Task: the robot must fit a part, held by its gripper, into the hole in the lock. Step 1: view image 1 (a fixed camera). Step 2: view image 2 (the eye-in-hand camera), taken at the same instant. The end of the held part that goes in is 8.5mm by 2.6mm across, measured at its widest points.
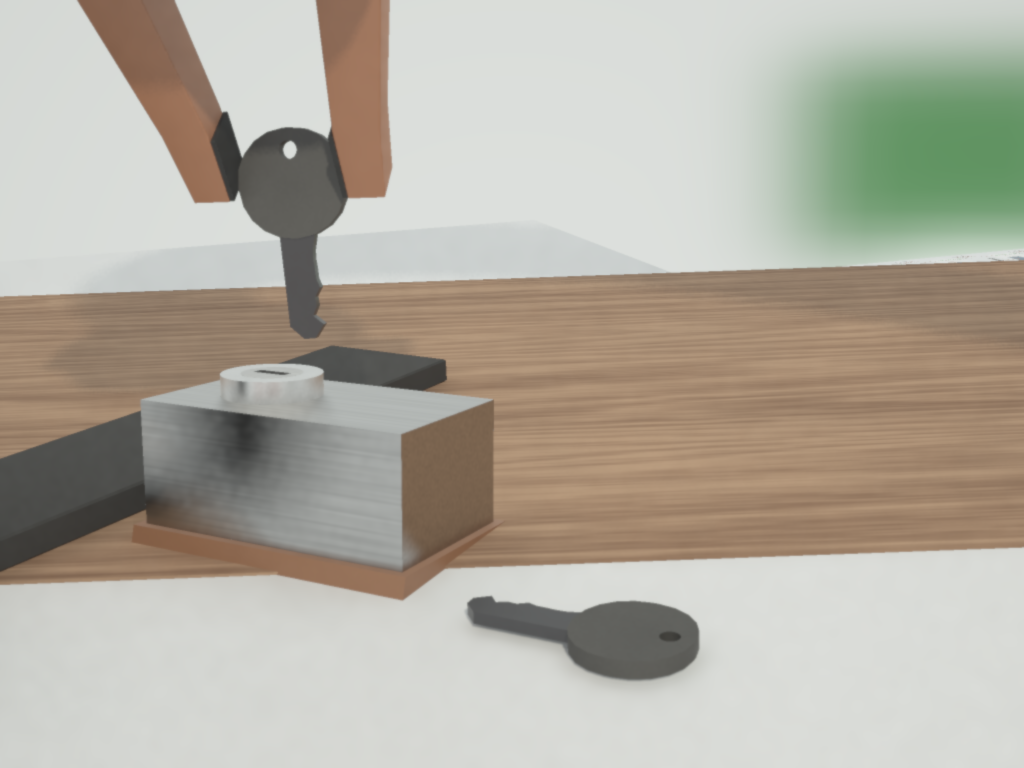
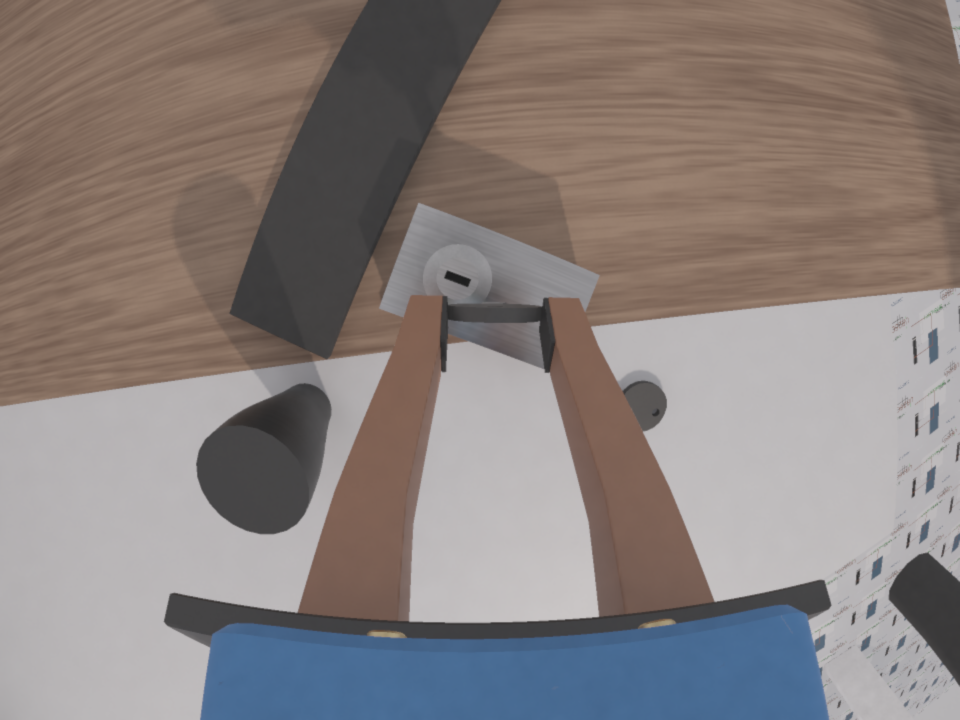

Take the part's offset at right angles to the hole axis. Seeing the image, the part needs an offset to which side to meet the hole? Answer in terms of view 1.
The left
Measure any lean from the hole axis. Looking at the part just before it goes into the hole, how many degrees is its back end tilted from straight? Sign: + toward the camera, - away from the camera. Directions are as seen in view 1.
-4°
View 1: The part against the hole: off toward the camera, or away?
toward the camera
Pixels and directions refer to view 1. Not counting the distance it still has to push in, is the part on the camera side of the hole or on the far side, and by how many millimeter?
On the camera side, 11.7 mm.
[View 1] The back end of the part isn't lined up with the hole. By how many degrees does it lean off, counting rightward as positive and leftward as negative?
-5°
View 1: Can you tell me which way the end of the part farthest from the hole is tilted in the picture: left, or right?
Left
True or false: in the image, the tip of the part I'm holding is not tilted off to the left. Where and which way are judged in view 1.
True
